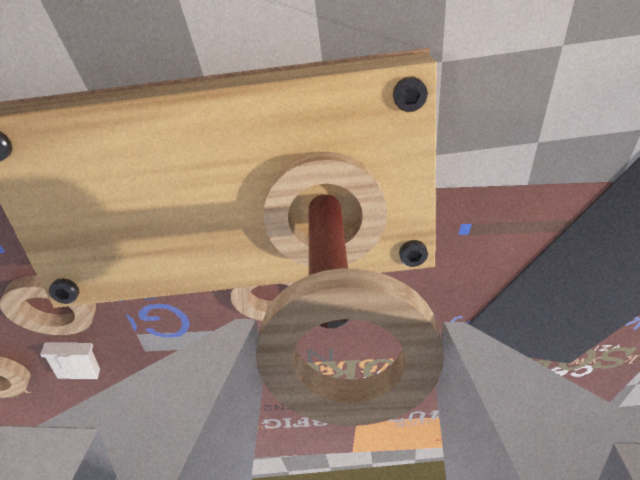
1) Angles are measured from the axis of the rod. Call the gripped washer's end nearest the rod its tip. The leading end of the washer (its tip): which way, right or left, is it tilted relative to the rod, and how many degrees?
Right, 4°
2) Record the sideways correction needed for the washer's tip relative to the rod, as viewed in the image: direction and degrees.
Left, 4°
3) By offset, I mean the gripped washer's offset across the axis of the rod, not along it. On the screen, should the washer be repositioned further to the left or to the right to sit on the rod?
It should be repositioned further to the left.
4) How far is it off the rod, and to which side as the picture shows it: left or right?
2.5 mm to the right
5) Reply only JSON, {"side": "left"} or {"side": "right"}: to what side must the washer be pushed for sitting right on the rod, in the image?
{"side": "left"}
